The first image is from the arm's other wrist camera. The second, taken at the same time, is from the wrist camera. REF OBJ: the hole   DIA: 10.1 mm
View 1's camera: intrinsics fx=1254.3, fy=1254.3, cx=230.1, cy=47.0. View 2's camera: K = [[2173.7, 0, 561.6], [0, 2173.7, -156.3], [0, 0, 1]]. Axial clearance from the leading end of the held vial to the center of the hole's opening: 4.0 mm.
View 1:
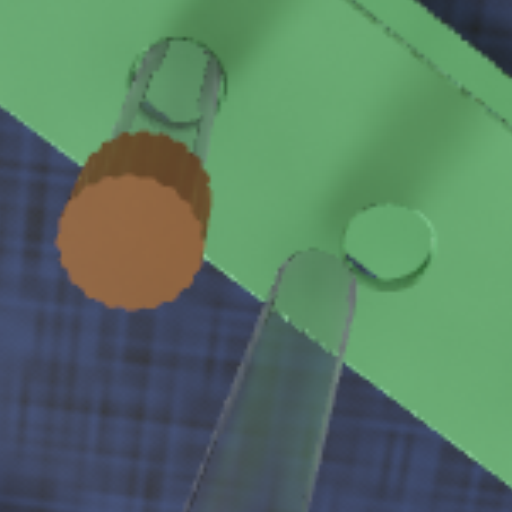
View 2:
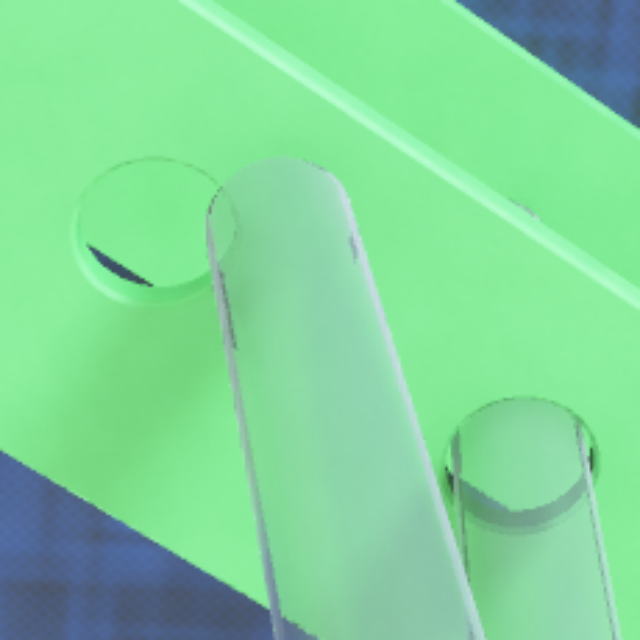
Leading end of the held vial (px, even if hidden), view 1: (316, 285)
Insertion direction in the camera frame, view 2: [-0.09, -0.30, 0.95]
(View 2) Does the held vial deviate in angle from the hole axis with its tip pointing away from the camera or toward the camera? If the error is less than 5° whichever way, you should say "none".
none
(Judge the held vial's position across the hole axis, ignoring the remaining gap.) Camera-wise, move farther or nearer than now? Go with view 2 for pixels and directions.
Farther
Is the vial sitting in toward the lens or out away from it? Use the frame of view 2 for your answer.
in
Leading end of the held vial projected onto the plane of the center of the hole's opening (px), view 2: (279, 188)
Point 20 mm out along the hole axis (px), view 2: (124, 401)
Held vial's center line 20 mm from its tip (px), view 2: (320, 395)
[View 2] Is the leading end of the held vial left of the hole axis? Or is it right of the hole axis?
Right
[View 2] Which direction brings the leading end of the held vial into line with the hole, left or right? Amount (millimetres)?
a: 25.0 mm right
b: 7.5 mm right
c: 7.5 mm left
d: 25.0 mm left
c
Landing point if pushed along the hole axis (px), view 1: (316, 269)
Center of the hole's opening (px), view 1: (388, 247)
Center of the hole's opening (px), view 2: (155, 234)
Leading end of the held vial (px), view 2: (277, 217)
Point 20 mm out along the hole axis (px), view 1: (403, 336)
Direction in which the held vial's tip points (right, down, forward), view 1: [0.19, -0.23, 0.95]
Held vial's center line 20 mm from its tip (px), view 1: (289, 373)
